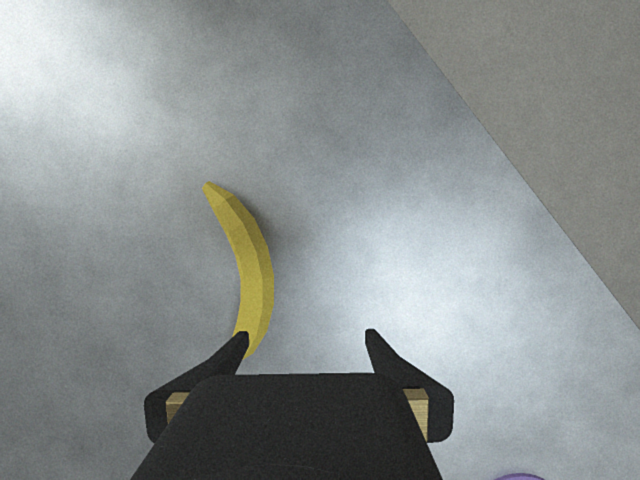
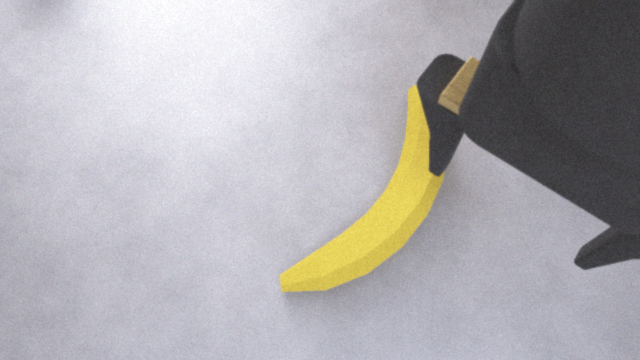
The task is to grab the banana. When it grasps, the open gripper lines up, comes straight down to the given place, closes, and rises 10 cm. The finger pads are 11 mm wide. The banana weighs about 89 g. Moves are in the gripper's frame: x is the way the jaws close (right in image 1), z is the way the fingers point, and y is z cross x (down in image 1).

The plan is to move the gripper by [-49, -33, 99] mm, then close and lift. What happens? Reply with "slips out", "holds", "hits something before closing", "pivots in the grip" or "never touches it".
holds

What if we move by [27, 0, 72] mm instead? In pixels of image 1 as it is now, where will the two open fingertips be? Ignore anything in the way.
[301, 298] and [383, 296]

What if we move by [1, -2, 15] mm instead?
[255, 324] and [362, 322]

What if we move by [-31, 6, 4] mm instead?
[202, 345] and [314, 343]

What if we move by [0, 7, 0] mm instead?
[249, 350] and [364, 348]
